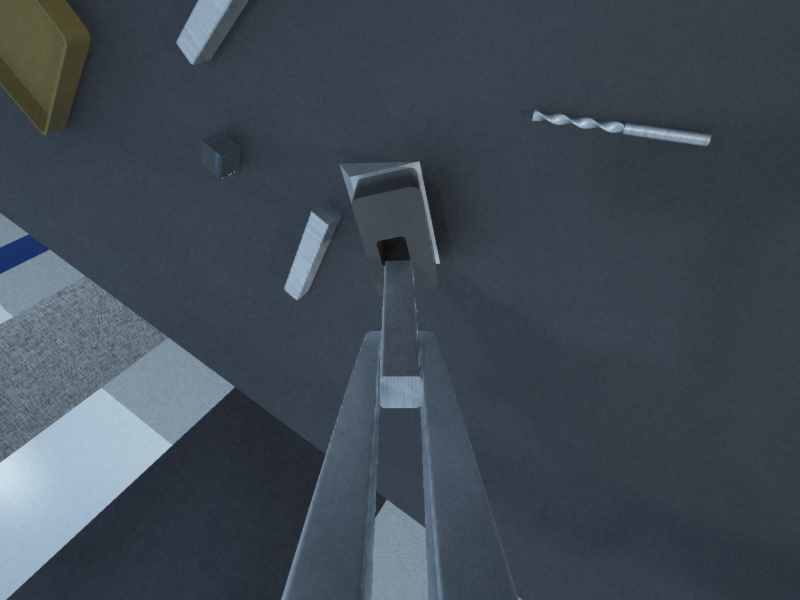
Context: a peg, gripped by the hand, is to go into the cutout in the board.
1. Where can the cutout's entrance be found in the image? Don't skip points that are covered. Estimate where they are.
(393, 251)

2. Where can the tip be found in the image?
(398, 273)

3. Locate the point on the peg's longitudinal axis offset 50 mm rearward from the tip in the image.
(399, 334)

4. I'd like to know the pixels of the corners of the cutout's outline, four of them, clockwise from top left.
(375, 241), (404, 235), (411, 261), (382, 266)

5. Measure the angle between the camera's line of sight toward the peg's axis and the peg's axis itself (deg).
27 degrees

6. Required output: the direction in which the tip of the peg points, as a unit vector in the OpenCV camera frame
[-0.01, -0.51, 0.86]

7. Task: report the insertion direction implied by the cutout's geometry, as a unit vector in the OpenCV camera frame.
[0.00, -0.56, 0.83]

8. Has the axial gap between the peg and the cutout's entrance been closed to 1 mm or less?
yes

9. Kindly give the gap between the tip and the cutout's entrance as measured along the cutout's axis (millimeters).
1 mm

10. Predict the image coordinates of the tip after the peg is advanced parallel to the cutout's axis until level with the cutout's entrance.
(398, 272)

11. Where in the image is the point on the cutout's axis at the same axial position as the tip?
(393, 252)

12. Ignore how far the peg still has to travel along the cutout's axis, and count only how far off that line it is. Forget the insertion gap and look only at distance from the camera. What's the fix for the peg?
Move it toward the camera.

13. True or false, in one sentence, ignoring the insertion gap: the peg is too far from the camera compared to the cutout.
True, it is too far from the camera.

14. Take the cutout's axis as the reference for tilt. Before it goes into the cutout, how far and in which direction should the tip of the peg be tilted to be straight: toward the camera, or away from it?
4° toward the camera

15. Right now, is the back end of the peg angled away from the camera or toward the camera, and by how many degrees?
Toward the camera, 4 degrees

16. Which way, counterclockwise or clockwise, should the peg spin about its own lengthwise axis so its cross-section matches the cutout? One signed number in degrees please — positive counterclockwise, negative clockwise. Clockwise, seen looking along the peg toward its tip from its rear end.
13

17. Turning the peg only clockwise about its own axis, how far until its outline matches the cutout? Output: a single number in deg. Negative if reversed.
-13

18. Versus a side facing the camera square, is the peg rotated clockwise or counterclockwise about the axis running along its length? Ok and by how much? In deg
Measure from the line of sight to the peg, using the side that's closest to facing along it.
clockwise, 1 degree

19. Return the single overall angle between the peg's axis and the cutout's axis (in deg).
4 degrees
